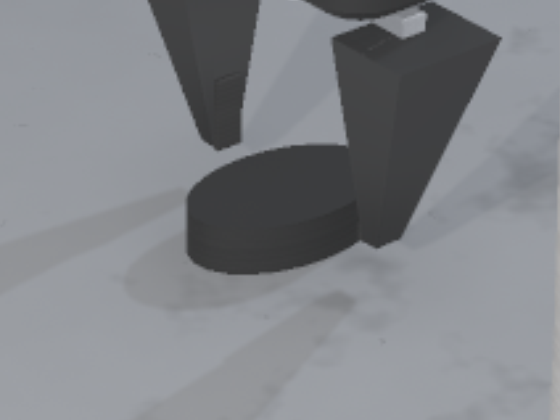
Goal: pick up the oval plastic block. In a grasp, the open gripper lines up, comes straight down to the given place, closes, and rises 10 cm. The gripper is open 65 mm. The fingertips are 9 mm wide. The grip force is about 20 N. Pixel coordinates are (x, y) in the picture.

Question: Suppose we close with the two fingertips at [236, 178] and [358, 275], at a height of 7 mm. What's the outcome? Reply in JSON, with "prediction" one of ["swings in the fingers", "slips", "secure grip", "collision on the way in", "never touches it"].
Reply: {"prediction": "secure grip"}
